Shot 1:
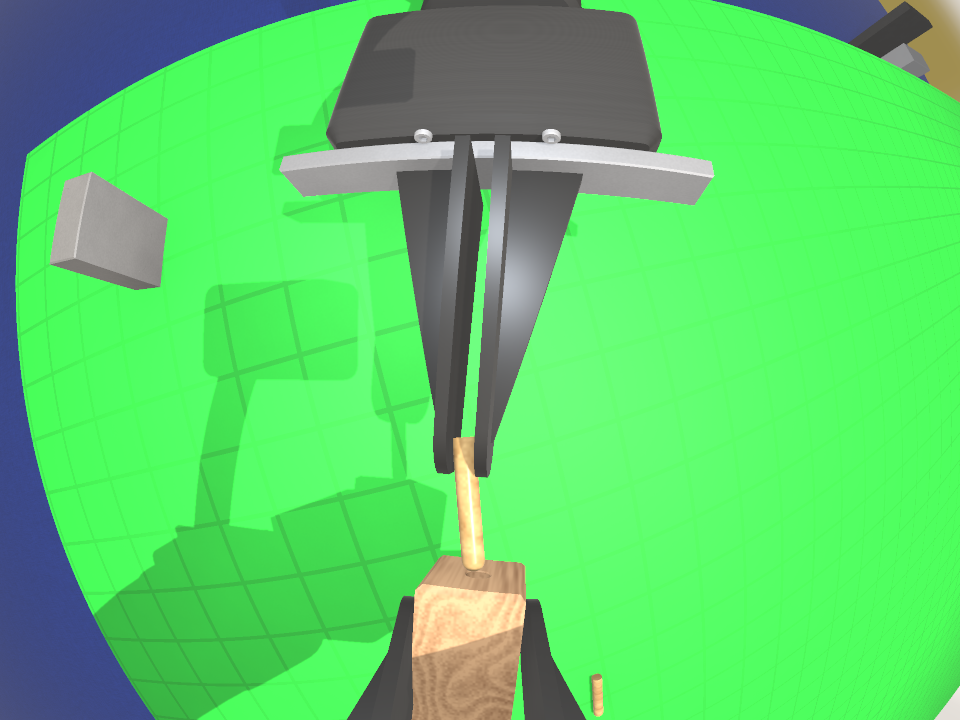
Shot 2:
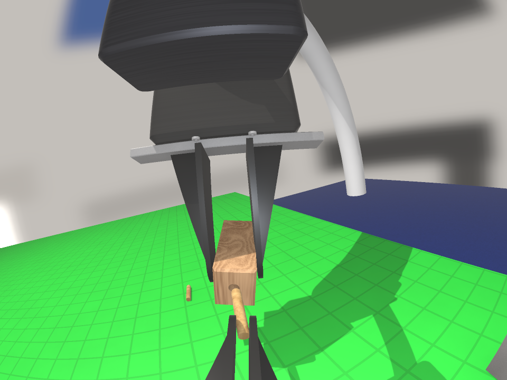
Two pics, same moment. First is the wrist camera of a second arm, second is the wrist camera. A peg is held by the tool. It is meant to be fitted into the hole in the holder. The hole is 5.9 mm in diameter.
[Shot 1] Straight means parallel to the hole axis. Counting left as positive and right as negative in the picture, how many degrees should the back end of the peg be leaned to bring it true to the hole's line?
-9°
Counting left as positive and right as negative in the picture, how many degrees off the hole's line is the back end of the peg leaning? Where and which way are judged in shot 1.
9°
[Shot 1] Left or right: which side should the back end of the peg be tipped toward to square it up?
Right
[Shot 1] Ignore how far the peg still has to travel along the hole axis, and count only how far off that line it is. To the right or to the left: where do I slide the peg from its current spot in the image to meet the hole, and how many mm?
To the right, 1.0 mm
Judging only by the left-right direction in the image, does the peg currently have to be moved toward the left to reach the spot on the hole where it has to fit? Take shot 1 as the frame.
No
